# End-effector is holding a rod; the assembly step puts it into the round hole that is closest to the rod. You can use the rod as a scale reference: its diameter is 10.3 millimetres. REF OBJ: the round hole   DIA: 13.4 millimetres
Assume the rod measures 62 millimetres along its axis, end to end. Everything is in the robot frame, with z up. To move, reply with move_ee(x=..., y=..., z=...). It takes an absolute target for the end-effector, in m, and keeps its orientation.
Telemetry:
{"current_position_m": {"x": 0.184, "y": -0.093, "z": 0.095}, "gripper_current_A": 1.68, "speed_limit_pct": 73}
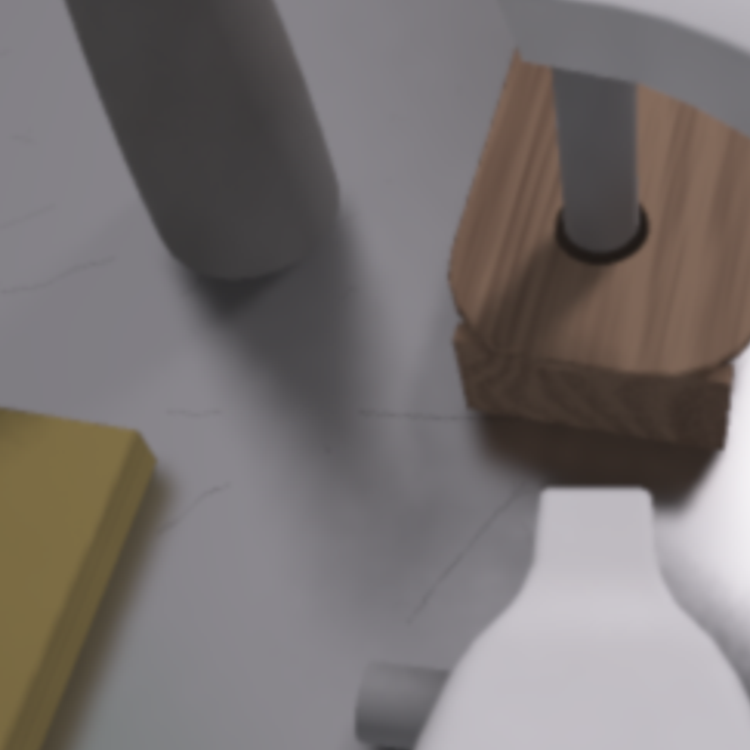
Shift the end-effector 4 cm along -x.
move_ee(x=0.144, y=-0.093, z=0.095)
